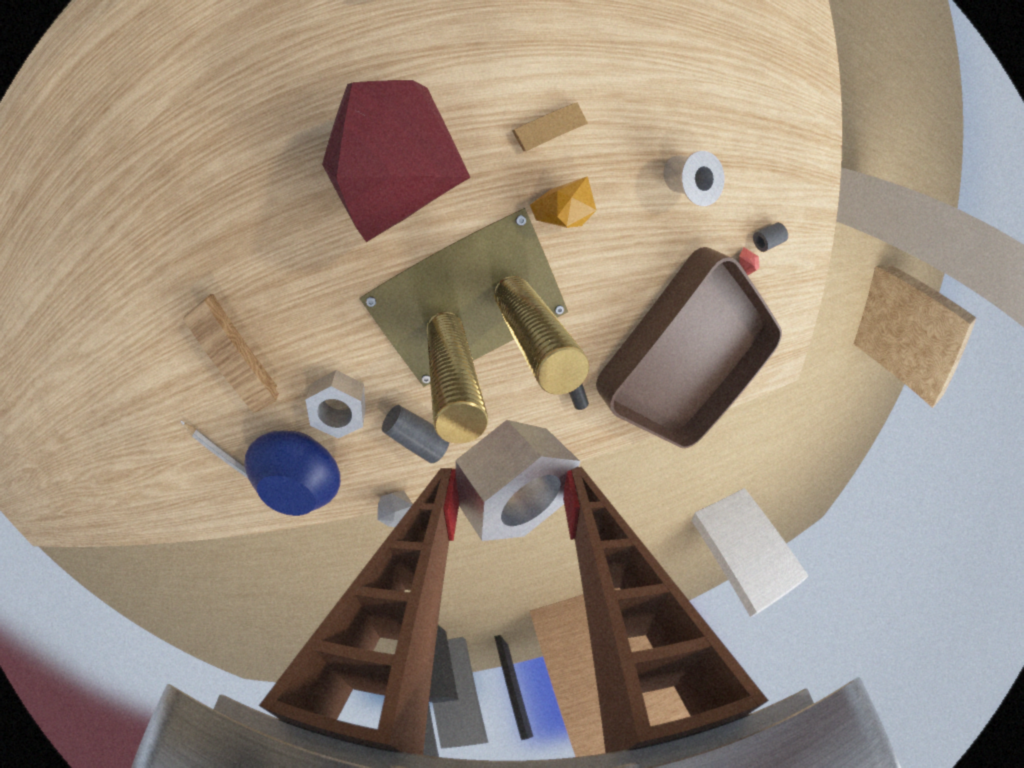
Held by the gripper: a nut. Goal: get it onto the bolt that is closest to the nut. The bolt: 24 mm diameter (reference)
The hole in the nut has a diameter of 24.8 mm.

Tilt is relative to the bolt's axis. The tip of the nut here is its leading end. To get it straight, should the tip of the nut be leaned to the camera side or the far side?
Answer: Lean it 4° to the far side.

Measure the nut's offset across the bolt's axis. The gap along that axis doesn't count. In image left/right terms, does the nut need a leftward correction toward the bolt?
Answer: Yes

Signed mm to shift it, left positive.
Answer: 12 mm

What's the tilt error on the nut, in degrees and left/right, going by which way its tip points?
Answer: 19° left

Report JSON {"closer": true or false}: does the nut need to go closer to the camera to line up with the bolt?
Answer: {"closer": true}
